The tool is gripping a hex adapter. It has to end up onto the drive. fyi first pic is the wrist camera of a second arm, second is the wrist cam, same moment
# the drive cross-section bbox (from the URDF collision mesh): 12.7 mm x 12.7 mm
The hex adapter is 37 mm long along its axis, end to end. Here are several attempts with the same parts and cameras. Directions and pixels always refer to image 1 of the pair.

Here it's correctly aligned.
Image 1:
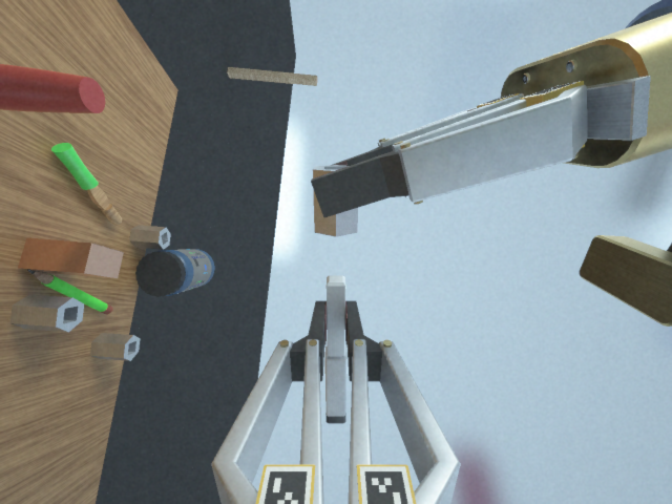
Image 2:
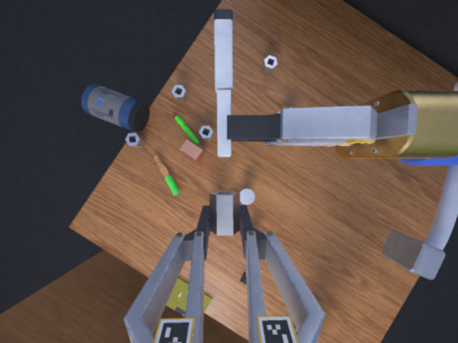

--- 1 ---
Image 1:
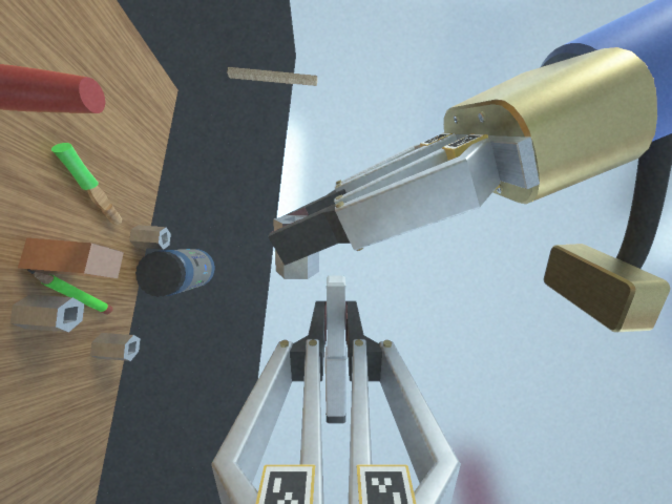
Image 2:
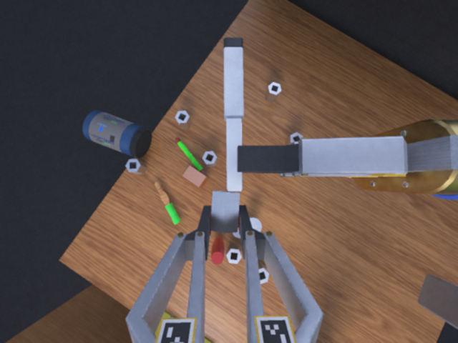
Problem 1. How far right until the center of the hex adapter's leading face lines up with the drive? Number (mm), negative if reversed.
25.7
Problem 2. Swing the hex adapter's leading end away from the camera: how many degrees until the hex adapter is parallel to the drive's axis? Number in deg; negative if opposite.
4
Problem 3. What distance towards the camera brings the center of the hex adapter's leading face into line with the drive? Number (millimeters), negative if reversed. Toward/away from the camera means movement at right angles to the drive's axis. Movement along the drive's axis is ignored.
8.3
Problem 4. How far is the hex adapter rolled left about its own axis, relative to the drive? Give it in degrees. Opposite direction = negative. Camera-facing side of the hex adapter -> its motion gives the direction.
27
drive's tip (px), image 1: (336, 278)
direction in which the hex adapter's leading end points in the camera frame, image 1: [-0.03, 0.95, 0.32]

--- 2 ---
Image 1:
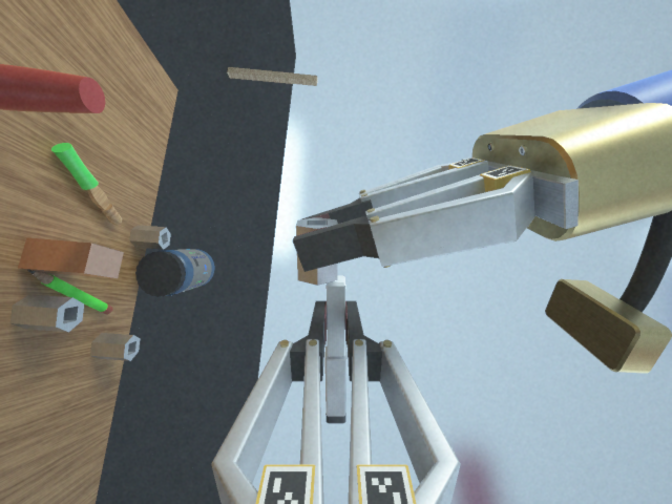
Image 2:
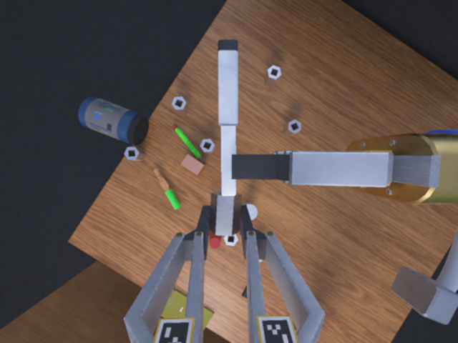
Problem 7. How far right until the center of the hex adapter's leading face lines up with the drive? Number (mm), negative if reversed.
12.1
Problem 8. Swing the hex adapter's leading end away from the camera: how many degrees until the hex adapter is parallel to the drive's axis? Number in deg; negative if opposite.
4
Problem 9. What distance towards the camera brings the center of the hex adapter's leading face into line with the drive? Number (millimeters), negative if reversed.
2.4
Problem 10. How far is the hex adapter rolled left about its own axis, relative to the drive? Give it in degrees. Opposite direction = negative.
-3
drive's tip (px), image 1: (336, 278)
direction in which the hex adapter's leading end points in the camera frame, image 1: [-0.01, 0.94, 0.33]
